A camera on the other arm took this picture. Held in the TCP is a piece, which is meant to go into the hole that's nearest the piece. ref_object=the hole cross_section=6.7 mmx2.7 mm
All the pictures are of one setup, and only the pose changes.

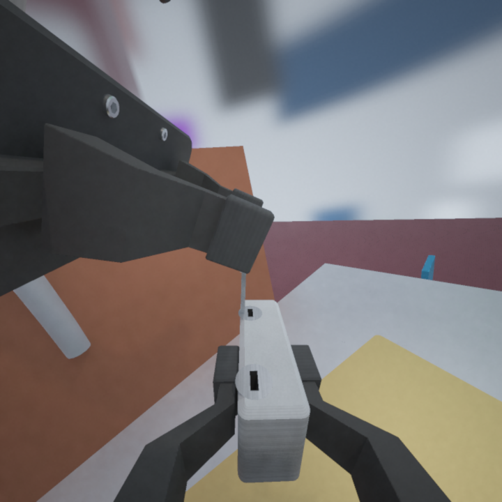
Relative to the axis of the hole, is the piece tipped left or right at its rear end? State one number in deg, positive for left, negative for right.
-0.8

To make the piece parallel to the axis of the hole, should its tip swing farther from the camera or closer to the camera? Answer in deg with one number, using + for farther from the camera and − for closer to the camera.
-4.0
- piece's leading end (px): (242, 311)
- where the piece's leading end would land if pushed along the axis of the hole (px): (242, 312)
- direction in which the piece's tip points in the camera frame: [-0.04, 0.93, 0.36]
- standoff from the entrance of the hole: 0.9 mm

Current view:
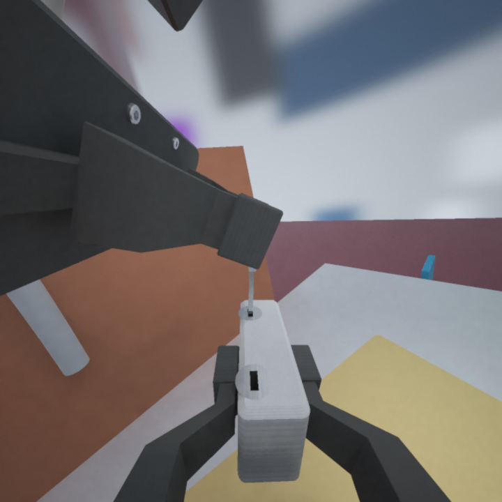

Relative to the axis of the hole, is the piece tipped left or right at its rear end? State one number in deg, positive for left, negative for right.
0.0

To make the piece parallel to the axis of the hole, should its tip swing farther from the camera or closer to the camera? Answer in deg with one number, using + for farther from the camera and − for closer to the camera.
0.0
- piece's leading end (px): (250, 312)
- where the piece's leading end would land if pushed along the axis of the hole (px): (250, 312)
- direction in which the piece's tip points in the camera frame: [-0.02, 0.95, 0.30]
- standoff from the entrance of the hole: 0.2 mm

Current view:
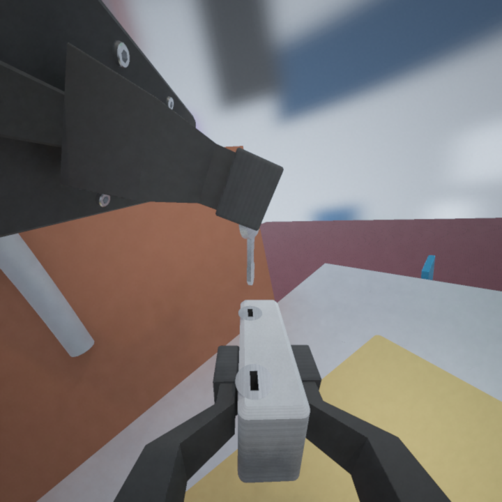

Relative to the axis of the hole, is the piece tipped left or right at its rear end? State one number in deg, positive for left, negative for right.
0.4

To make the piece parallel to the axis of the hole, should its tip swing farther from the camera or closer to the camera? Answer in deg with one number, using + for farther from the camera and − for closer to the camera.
-2.3
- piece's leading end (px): (250, 284)
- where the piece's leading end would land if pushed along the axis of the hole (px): (249, 309)
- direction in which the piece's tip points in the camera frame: [-0.02, 0.94, 0.34]
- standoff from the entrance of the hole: 14.3 mm

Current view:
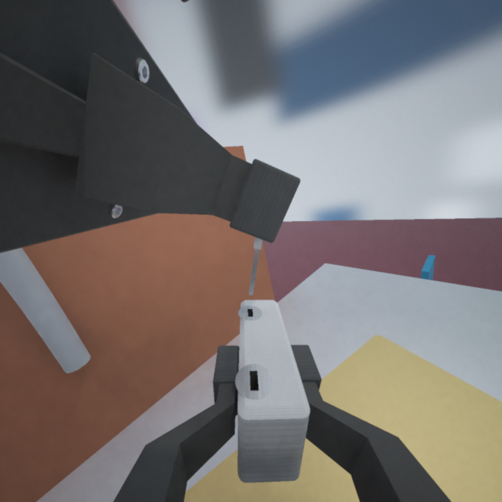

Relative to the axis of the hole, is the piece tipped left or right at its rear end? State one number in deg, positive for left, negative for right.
-6.0

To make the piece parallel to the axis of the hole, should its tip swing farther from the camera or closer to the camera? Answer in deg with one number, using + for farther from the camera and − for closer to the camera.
-1.1
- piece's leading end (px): (250, 294)
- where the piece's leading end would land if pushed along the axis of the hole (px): (250, 312)
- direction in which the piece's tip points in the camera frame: [-0.13, 0.94, 0.32]
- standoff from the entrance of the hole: 10.6 mm

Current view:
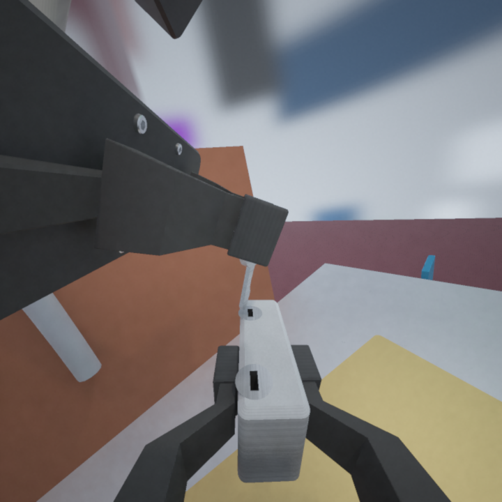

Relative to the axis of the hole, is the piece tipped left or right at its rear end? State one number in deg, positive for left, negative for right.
-9.3

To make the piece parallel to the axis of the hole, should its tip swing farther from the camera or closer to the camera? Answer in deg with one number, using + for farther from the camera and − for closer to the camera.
1.2
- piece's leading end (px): (242, 309)
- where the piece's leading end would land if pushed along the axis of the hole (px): (242, 311)
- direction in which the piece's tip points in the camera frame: [-0.18, 0.95, 0.27]
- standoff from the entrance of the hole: 1.6 mm
